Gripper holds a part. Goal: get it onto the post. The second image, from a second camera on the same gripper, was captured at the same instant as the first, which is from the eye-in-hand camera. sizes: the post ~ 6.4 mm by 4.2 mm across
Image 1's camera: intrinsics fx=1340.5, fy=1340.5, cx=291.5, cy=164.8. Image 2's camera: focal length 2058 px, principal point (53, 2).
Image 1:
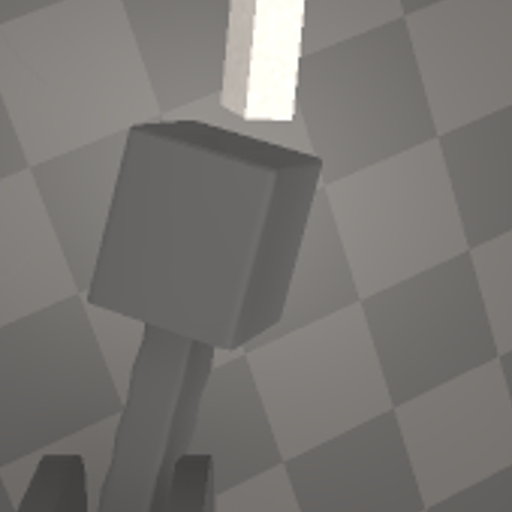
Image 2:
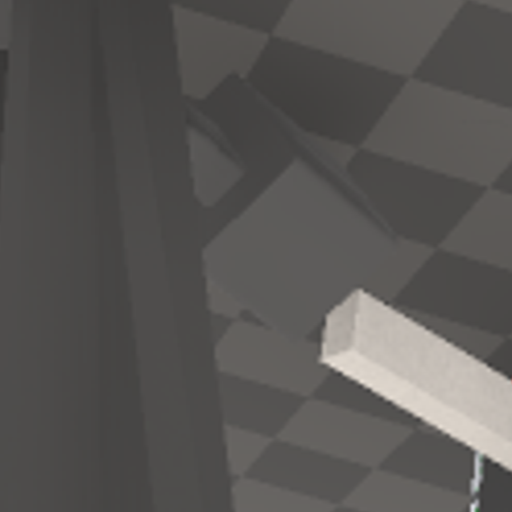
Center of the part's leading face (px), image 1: (231, 142)
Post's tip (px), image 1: (255, 112)
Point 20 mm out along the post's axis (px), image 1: (233, 335)
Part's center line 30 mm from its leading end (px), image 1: (151, 451)
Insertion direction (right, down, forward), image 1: [0.10, -0.98, -0.19]
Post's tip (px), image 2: (340, 324)
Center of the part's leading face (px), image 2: (315, 249)
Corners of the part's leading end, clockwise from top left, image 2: (234, 252), (334, 154), (404, 245), (295, 349)
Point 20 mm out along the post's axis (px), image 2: (181, 231)
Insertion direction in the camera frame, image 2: [0.78, 0.49, 0.40]
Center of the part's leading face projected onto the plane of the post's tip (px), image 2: (345, 267)
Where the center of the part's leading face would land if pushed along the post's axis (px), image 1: (235, 99)
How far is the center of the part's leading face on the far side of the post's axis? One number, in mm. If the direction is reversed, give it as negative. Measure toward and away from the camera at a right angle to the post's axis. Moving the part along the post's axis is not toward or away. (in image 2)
4
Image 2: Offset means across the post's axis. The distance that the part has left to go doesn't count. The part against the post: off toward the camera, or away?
away
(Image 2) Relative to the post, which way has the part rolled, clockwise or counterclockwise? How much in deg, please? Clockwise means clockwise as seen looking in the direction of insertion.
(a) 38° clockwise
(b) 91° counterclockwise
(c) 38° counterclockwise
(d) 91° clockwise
c
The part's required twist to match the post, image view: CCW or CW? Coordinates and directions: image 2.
CW
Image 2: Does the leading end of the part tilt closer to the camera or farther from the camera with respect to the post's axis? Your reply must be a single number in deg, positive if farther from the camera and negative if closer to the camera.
7
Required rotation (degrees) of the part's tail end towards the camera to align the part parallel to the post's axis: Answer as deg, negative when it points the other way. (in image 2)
-7
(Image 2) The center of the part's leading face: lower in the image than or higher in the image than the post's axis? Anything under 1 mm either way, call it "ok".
Higher
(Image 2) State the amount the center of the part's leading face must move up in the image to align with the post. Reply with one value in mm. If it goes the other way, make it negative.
-5
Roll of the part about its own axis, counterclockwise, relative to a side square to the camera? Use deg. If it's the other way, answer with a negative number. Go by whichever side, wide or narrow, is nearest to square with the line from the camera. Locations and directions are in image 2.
-11
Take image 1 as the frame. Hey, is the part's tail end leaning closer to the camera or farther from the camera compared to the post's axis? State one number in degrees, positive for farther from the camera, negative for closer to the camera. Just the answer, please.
-3
